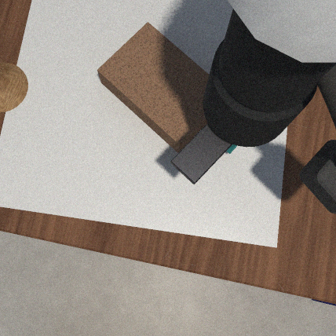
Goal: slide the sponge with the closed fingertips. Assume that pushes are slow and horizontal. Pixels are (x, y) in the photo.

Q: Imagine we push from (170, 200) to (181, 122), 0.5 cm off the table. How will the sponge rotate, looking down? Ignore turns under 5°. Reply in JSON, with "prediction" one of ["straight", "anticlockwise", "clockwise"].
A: {"prediction": "anticlockwise"}
